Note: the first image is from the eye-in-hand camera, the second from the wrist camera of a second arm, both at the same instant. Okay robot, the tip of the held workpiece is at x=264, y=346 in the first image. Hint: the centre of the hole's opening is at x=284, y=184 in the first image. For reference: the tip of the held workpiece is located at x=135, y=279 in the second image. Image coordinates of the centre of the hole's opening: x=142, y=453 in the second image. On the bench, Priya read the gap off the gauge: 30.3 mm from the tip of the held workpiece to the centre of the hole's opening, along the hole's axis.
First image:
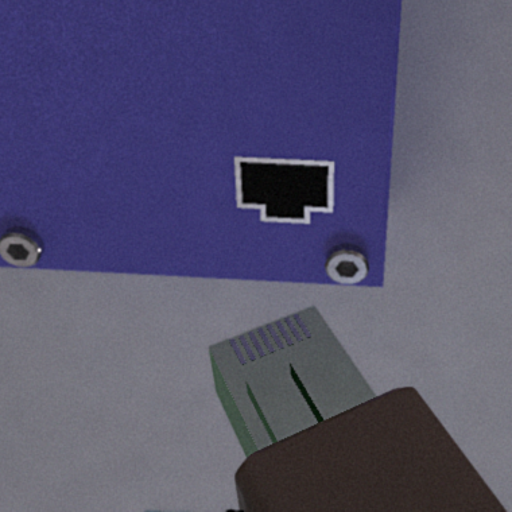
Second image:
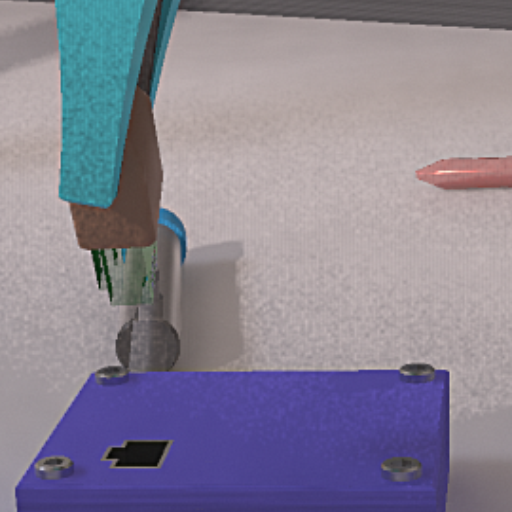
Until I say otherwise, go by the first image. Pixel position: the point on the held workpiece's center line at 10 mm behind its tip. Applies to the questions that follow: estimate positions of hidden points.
x=305, y=418

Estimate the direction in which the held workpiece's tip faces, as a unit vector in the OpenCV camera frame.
[-0.46, -0.44, 0.77]

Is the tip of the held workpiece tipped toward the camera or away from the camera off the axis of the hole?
Away

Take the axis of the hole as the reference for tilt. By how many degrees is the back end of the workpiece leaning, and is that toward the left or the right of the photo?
29.7°, toward the right.

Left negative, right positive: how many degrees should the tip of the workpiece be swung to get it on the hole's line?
29.7°

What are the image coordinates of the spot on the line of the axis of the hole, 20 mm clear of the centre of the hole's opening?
x=264, y=285

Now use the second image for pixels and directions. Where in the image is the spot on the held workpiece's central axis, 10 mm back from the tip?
x=126, y=234

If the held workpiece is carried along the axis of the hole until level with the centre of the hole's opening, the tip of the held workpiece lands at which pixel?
x=147, y=456

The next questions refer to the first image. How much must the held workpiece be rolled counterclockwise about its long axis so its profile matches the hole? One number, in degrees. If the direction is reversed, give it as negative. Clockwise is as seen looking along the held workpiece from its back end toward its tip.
-3.0

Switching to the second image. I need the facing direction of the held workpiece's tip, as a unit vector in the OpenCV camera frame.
[0.17, 0.60, 0.78]

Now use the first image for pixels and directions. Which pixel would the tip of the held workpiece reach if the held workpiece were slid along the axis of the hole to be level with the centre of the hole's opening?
x=294, y=178

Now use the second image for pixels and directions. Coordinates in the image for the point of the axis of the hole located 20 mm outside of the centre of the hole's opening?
x=134, y=338

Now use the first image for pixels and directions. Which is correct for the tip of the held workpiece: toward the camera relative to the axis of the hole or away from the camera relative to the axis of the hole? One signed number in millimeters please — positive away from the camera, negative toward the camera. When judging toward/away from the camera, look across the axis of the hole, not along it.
-1.3
